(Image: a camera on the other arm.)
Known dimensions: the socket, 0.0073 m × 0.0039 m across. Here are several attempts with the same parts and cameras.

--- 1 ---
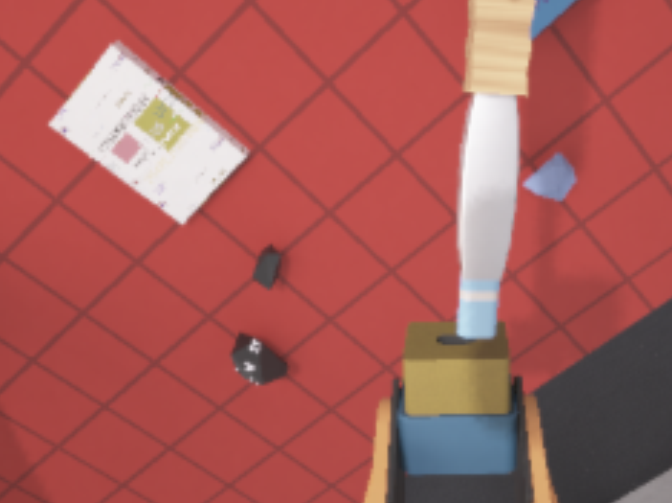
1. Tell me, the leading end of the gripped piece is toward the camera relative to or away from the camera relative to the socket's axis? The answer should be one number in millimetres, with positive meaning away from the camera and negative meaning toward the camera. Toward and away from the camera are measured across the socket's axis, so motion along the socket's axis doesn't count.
-9
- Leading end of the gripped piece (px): [476, 334]

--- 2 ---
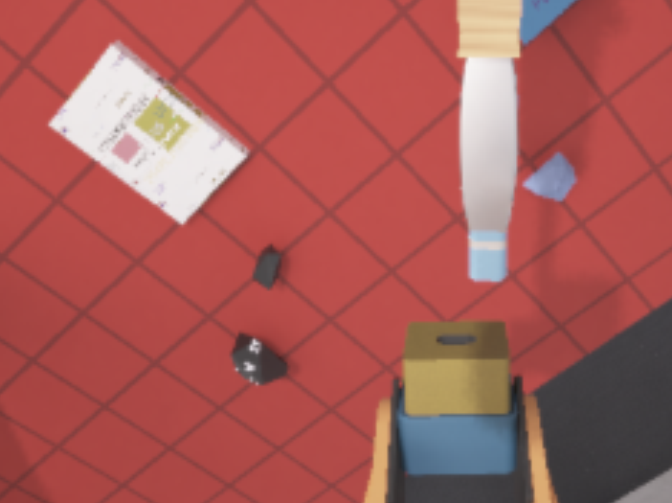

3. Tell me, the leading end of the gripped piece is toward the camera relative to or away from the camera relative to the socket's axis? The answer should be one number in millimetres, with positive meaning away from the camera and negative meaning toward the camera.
0
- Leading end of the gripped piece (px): [487, 275]

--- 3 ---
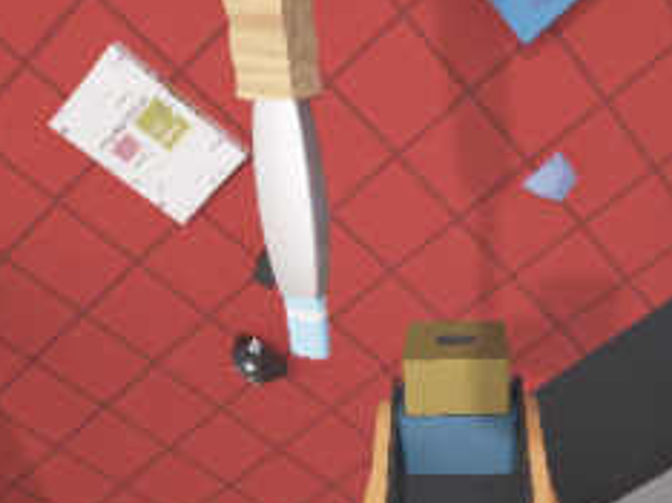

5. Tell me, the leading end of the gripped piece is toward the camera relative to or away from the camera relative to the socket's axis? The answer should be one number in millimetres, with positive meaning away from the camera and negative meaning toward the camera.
-15
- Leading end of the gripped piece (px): [311, 351]
